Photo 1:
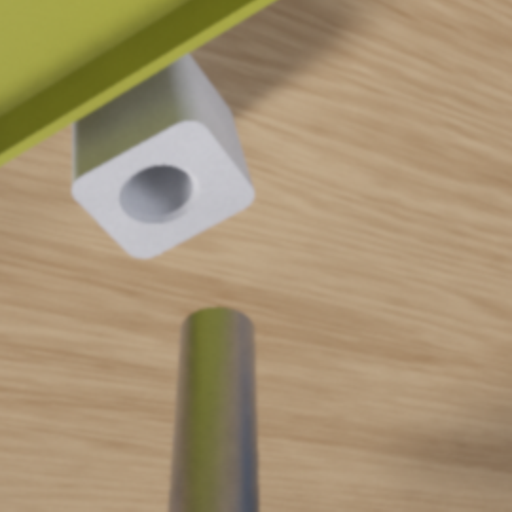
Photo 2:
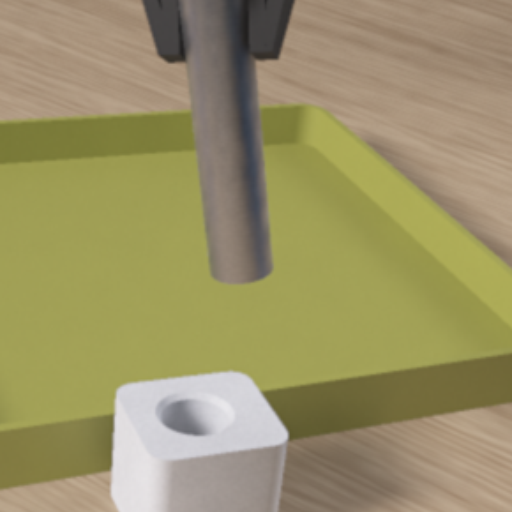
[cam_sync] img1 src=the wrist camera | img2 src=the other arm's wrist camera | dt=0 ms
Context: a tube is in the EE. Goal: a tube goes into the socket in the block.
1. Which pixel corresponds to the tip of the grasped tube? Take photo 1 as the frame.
(217, 331)

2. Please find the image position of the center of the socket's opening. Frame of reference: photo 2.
(195, 413)

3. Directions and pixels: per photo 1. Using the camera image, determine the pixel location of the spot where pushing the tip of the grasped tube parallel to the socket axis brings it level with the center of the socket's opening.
(190, 186)

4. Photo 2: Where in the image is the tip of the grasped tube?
(241, 269)

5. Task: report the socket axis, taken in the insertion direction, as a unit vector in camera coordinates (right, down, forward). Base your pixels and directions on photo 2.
[-0.12, 0.83, 0.55]

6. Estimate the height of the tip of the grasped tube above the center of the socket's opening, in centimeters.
3.4

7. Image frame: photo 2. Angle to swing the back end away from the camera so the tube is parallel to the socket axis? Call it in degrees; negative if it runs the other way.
-0.6

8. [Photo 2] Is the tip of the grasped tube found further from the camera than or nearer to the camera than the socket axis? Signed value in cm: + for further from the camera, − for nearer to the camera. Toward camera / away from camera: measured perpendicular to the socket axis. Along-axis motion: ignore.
0.1

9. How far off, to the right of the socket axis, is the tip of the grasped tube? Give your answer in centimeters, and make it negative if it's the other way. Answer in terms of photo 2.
0.6

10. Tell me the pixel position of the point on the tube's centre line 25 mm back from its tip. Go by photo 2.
(229, 148)

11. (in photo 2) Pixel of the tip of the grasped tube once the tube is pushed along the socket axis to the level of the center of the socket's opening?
(226, 414)

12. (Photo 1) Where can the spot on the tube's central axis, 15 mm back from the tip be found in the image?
(215, 420)

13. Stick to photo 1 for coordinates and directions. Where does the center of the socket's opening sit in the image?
(159, 194)

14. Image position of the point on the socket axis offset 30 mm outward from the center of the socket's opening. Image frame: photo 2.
(206, 286)

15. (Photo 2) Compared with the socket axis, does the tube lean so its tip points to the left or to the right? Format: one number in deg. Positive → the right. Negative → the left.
10.6

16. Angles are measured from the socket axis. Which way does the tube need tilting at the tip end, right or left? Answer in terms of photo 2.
Left
